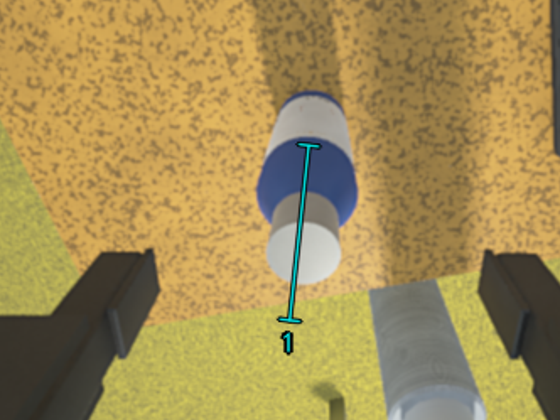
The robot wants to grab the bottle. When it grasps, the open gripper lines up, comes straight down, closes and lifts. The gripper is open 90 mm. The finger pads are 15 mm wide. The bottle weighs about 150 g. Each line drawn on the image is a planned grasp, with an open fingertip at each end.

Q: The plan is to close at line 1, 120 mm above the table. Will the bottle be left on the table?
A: No
